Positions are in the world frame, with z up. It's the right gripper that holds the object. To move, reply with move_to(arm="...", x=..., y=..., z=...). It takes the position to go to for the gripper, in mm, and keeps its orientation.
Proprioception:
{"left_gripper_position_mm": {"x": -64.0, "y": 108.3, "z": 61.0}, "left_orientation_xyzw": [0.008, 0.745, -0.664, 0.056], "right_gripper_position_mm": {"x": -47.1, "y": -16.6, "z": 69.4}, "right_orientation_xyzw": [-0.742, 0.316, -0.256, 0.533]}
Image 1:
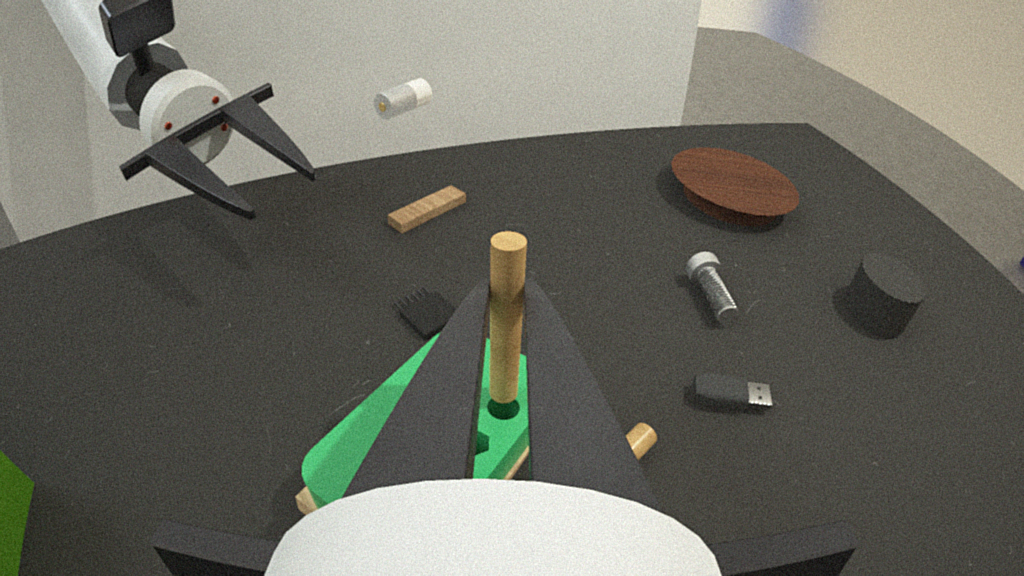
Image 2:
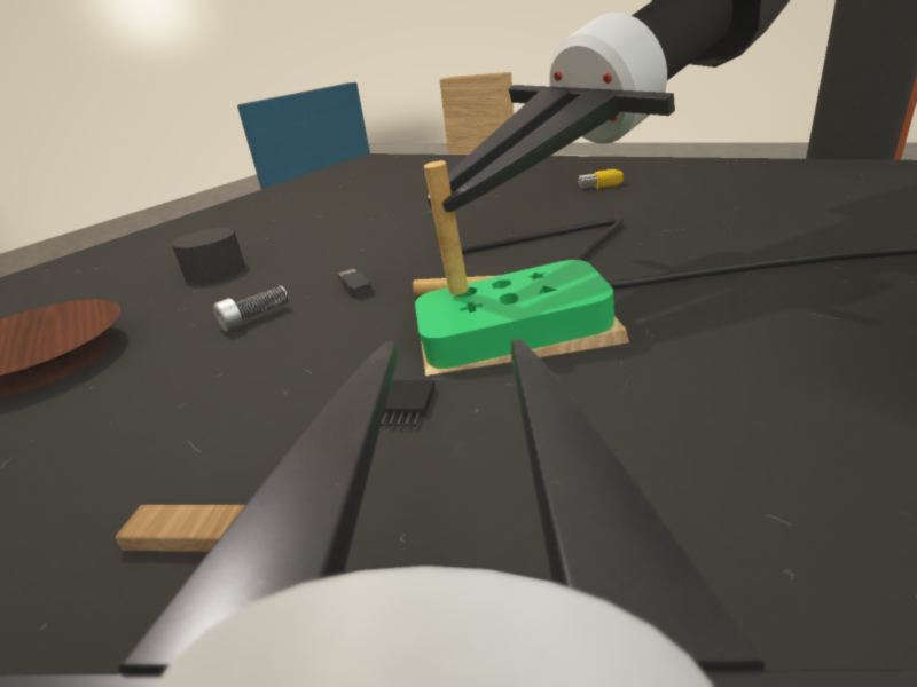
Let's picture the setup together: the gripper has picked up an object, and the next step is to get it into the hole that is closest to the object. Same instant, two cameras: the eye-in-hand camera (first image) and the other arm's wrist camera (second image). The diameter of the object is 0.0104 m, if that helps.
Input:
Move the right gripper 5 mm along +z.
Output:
move_to(arm="right", x=-47.1, y=-16.6, z=74.4)
